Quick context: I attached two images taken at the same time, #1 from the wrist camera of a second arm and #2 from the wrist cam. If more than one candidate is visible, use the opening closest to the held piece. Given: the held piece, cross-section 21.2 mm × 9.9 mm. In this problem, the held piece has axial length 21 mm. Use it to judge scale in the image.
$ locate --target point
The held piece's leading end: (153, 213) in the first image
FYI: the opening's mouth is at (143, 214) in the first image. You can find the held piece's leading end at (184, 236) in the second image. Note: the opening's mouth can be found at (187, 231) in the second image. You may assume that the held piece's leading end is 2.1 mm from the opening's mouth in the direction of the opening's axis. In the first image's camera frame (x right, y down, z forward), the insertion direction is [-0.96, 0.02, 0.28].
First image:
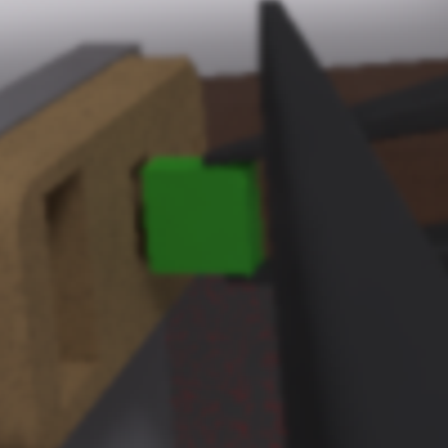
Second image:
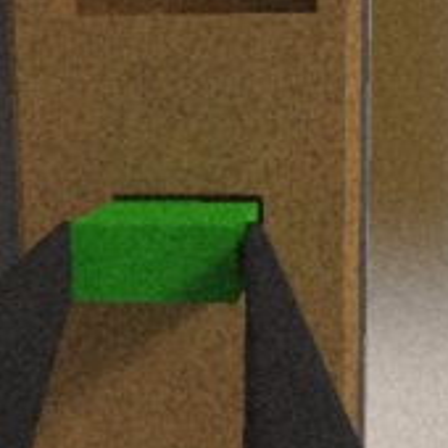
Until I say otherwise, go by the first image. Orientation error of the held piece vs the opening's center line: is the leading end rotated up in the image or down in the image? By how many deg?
0.0°
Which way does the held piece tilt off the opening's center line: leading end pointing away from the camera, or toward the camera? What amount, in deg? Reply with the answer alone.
0.0°
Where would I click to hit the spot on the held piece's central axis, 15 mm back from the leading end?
(225, 214)
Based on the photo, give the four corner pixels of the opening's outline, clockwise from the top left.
(130, 168), (147, 153), (155, 257), (139, 276)
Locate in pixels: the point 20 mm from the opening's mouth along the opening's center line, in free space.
(239, 215)
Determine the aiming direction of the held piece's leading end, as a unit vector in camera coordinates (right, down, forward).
[-0.96, 0.02, 0.28]
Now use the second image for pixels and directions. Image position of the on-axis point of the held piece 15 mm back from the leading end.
(162, 255)
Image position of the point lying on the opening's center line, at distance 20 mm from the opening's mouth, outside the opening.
(158, 257)
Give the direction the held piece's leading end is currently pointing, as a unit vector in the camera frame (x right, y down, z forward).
[0.13, -0.18, 0.97]
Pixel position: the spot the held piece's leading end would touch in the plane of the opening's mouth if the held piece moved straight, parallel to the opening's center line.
(187, 233)
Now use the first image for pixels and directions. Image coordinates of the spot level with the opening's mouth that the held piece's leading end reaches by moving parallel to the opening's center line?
(143, 213)
